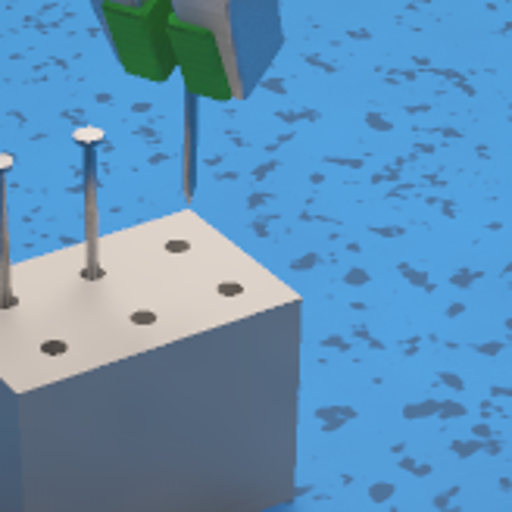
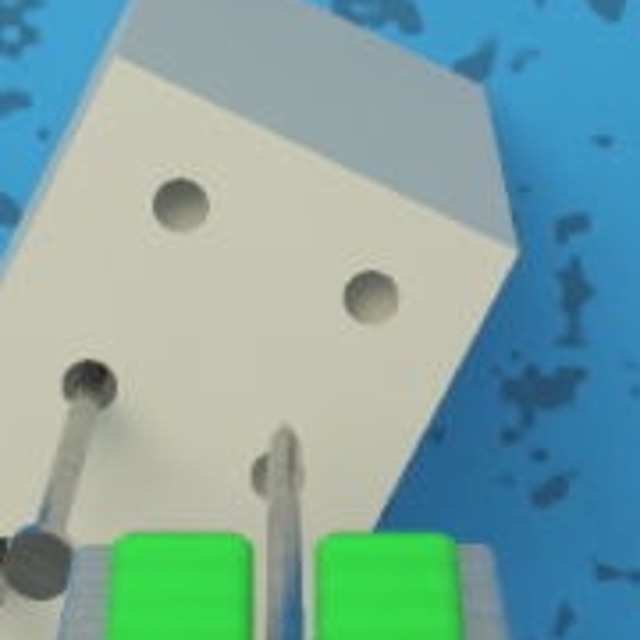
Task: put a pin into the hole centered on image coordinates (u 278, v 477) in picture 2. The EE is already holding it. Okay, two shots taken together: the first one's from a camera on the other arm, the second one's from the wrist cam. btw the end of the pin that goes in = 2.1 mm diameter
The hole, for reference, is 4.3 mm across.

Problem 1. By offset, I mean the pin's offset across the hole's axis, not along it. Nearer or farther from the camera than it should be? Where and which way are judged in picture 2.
nearer
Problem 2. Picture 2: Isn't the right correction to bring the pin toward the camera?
No
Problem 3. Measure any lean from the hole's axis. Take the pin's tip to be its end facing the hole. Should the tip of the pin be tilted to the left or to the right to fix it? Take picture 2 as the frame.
The tip should be tilted to the right.
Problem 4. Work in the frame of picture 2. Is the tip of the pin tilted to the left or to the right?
The tip is tilted to the left.
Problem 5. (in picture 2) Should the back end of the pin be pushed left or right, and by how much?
Left, 2°
